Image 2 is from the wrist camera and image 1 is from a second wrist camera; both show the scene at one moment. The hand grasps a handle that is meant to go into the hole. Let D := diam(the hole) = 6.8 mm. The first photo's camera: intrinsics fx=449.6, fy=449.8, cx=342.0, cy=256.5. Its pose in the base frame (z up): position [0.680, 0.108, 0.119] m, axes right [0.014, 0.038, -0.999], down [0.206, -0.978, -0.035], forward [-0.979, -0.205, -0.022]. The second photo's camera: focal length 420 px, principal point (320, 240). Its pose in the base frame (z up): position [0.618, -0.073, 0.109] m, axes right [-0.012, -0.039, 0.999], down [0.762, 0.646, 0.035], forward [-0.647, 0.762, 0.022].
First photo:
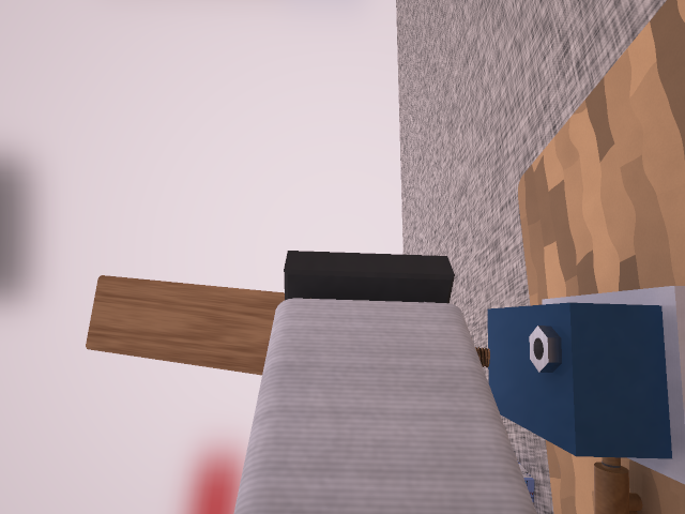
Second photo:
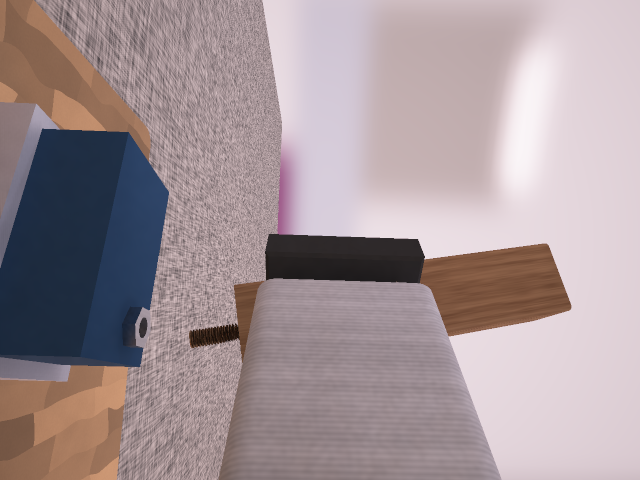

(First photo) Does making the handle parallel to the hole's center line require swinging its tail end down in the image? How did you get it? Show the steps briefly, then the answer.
Tip at (488, 358)
50 mm back along its center line: (326, 338)
If it were straight, that would be at (321, 353)
The difference has a component of 15.0 px up in the image
At about 3.31 px/mm, that's 15.0 / 3.31 = 4.5 mm
Its tail end leans asin(4.5 / 50) = 5° that way, so its tip points down in the image
Final answer: yes
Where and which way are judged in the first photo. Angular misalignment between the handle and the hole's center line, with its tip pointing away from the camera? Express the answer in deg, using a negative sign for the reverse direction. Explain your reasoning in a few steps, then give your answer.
If it were straight, the handle would be seen about 71° from end-on
It's seen about 82° from end-on
Its tail end leans 82 - 71 = 11° farther from the camera, so its tip points closer to the camera
Final answer: -11
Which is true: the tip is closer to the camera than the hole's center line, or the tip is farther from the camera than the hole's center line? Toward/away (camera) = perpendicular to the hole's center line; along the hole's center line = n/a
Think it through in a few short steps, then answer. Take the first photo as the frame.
The first photo: tip at (488, 358), hole at (538, 348)
The second photo: tip at (190, 339), hole at (143, 327)
Let g be the gap along the axis, d the offset away from the first photo's camera, and s the offset downward in the first photo
s ≈ 3.2 mm
In the first photo it looks 13.8 mm out along the axis: 0.91 g + 0.42 d = 13.8
In the second photo it looks 3.2 mm across the axis (down is positive): -1.0 d - 0.08 s = 3.2
Solving: g = 16.8 mm, d = -3.5 mm
Final answer: closer
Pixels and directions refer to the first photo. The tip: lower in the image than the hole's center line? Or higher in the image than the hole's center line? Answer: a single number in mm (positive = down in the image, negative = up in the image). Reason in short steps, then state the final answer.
Tip at (488, 358), hole at (538, 348)
Gap along the axis ≈ 16.8 mm
Pushed straight in, it lands at (544, 359)
Its miss has a component of 10.7 px down in the image
Scale that way ≈ 3.37 px/mm
Offset = 10.7 / 3.37 = 3.2 mm
Final answer: 3.2
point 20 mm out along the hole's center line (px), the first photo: (474, 346)
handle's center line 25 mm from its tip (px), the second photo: (268, 326)
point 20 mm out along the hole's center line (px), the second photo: (204, 329)
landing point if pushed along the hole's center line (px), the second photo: (138, 337)
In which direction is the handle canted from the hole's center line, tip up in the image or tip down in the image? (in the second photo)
down
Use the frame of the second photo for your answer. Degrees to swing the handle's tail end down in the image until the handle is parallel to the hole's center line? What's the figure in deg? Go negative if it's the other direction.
11
